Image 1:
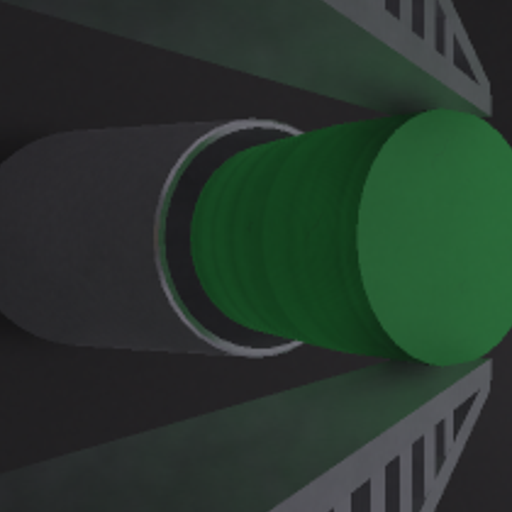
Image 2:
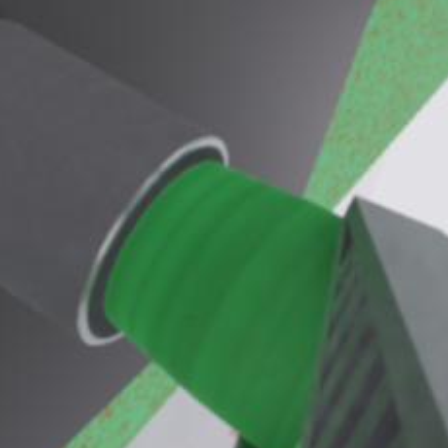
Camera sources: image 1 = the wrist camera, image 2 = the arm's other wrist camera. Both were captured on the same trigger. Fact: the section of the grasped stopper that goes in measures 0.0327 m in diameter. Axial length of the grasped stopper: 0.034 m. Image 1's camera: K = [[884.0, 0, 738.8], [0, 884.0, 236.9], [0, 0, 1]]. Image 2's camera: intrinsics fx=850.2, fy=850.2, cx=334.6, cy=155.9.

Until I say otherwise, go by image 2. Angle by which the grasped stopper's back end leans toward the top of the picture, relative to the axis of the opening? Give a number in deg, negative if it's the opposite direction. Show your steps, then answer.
Leading end at x=168, y=242
20 mm back along its center line: x=278, y=312
If it were straight, that would be at x=280, y=311
The difference has a component of 2.2 px toward the bottom of the picture
At about 7.02 px/mm, that's 2.2 / 7.02 = 0.3 mm
Its back end leans asin(0.3 / 20) = 1° that way, so its leading end points toward the top of the picture
=> -1
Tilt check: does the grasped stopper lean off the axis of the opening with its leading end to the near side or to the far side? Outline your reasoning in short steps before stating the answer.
If it were straight, the grasped stopper would be seen about 71° from end-on
It's seen about 69° from end-on
Its back end leans 71 - 69 = 2° to the near side, so its leading end points to the far side
=> far side
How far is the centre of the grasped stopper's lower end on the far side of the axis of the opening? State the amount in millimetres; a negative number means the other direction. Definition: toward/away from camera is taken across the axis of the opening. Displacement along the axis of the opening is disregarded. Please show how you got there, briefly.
Image 2: leading end at x=168, y=242, opening at x=161, y=242
Image 1: leading end at x=281, y=238, opening at x=271, y=237
Let g be the gap along the axis, d the offset away from image 2's camera, and s the offset downward in image 2
s ≈ -0.5 mm
In image 2 it looks 1.0 mm out along the axis: 0.94 g + 0.33 d = 1.0
In image 1 it looks 0.1 mm across the axis (down is positive): 0.49 d + 0.87 s = 0.1
Solving: g = 0.7 mm, d = 1.1 mm
=> 1.1
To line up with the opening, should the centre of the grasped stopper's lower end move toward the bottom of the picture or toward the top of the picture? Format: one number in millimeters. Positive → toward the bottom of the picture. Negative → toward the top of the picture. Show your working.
Leading end at x=168, y=242, opening at x=161, y=242
Gap along the axis ≈ 0.7 mm
Pushed straight in, it lands at x=165, y=240
Its miss has a component of 3.5 px toward the top of the picture
Scale that way ≈ 6.79 px/mm
Offset = 3.5 / 6.79 = 0.5 mm
=> 0.5
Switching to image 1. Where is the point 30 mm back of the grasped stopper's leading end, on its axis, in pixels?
x=437, y=237
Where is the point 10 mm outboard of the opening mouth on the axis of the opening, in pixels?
x=322, y=237
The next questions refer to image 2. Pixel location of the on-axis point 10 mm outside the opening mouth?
x=216, y=276
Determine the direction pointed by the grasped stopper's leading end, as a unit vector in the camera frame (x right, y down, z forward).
[-0.84, -0.48, 0.25]
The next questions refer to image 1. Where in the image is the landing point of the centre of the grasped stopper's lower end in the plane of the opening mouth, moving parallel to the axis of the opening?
x=277, y=238
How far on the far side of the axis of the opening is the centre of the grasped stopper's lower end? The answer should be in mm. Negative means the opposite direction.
1.2
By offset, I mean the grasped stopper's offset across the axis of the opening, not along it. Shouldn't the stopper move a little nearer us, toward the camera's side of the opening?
Yes
